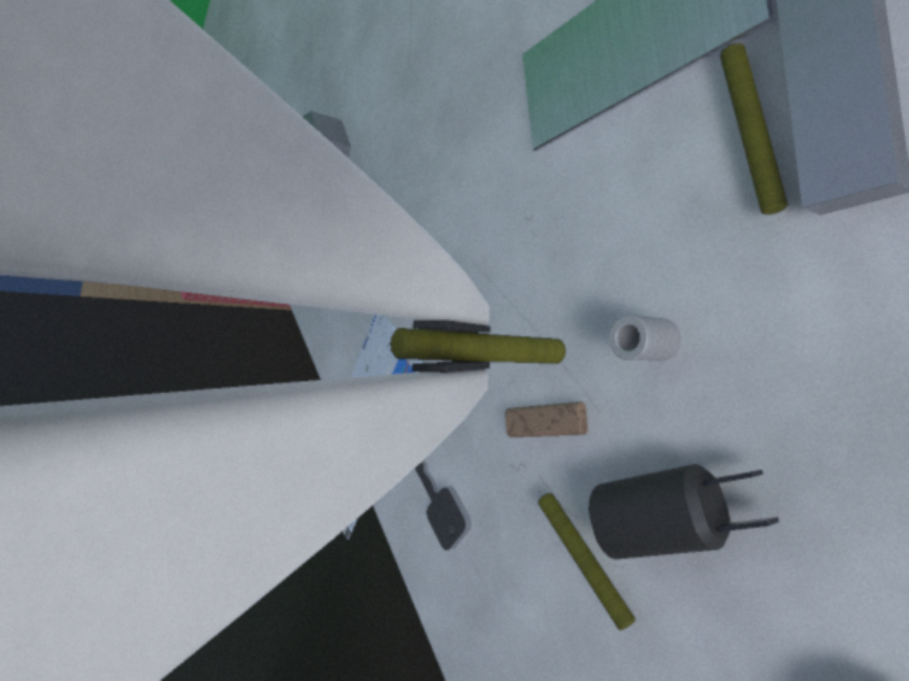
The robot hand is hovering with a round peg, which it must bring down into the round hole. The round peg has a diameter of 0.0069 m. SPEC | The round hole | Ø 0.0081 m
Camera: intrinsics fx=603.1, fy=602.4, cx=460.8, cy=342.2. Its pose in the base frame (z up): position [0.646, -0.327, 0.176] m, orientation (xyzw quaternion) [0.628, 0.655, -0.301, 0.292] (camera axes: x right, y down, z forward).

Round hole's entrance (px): [627, 337]
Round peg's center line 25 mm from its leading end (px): [487, 347]
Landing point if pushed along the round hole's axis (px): [626, 353]
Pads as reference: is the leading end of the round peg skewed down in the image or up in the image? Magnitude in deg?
1° down
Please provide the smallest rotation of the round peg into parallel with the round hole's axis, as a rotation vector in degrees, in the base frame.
[-2, 1, 0]
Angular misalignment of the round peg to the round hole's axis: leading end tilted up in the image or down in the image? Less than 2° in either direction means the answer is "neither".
neither
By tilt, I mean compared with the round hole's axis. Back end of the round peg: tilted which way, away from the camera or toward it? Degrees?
Away from the camera, 2°
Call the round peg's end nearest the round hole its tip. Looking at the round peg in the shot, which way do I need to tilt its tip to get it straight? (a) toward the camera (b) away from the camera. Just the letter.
b
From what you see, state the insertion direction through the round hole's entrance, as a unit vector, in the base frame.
[0.00, 0.00, -1.00]
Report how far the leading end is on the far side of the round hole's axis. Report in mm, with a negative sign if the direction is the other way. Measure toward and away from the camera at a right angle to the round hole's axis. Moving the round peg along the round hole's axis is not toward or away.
0.1
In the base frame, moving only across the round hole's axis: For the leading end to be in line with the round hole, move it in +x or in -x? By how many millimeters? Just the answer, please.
4.7 mm -x
